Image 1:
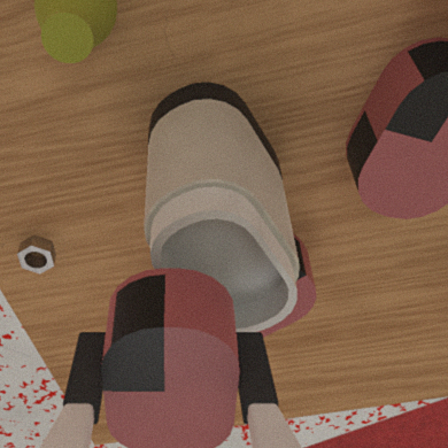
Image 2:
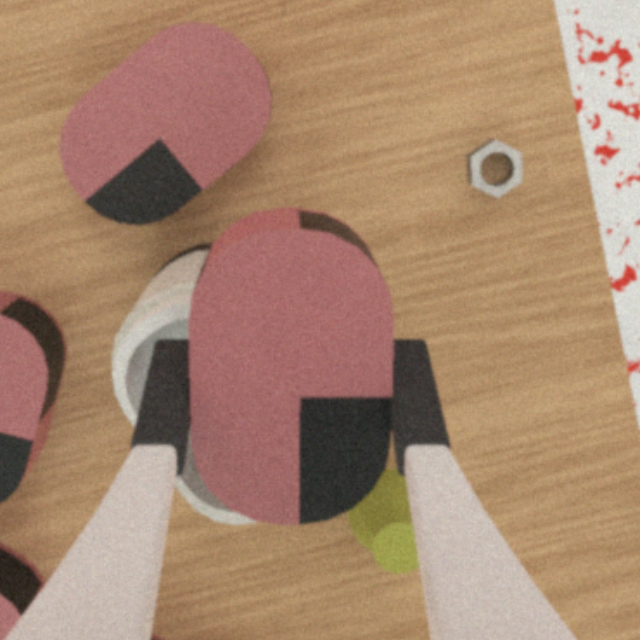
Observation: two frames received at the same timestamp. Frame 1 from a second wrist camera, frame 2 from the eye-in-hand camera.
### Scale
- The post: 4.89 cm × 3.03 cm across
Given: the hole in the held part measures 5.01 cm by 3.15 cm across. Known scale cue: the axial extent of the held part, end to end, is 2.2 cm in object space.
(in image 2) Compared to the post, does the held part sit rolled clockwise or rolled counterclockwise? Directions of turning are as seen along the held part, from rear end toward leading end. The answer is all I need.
Clockwise

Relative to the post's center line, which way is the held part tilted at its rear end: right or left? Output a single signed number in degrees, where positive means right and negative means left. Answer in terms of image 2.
1

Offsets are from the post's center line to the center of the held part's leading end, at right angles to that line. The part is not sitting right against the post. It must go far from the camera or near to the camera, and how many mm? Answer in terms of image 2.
Far from the camera, by 18.7 mm.

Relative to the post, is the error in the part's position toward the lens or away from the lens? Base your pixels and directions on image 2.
Toward the lens

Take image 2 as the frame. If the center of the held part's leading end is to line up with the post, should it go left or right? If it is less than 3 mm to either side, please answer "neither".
Left

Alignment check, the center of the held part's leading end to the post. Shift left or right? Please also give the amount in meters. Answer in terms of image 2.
Left, 0.0129 m

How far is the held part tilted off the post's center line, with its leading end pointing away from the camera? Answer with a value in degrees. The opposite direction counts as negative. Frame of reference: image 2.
-2
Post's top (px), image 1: [225, 278]
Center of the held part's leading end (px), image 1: [171, 338]
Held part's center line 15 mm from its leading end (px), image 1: [170, 378]
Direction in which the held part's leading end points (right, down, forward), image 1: [0.01, -0.66, 0.75]
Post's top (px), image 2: [215, 416]
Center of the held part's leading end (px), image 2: [289, 344]
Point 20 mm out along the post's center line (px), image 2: [208, 453]
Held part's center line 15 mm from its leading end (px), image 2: [290, 369]
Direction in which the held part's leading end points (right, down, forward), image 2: [-0.01, -0.22, 0.98]
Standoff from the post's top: 0.0071 m
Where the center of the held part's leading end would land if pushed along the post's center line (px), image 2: [289, 334]
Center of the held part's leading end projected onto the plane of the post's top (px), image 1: [171, 320]
